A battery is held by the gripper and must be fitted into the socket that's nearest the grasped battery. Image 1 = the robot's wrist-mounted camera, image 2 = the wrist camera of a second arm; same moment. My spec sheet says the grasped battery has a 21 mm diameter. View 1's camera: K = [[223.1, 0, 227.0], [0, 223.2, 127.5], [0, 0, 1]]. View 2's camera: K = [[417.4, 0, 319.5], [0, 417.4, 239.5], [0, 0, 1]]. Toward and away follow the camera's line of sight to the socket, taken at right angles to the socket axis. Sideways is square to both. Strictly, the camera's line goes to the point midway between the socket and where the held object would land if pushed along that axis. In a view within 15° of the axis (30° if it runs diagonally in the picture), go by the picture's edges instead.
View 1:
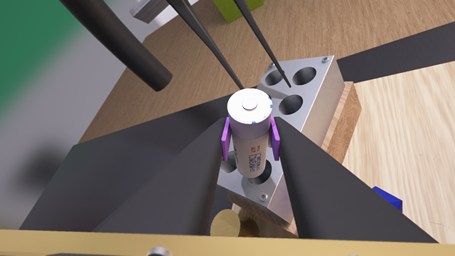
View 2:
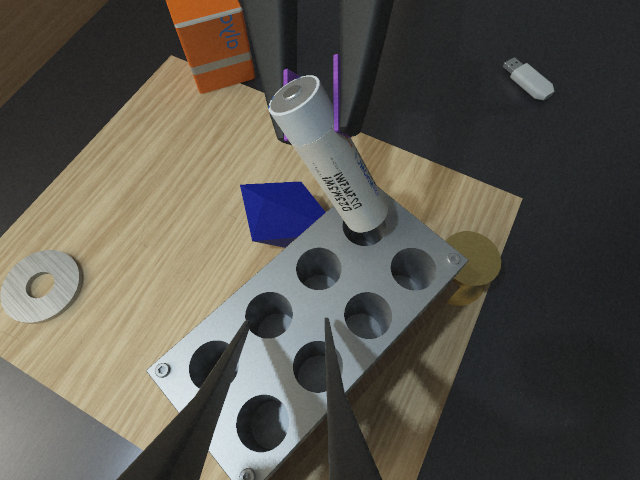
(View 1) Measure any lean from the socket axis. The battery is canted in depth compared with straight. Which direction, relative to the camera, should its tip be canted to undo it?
Toward the camera
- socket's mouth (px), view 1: (258, 171)
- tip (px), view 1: (250, 164)
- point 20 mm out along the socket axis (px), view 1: (245, 159)
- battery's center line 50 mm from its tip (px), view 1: (250, 127)
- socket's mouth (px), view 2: (364, 226)
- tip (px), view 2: (367, 214)
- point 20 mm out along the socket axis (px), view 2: (368, 206)
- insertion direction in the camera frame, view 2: [0.01, 0.42, 0.91]
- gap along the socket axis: 12.2 mm
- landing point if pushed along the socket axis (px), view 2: (364, 226)
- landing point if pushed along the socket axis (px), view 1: (258, 171)
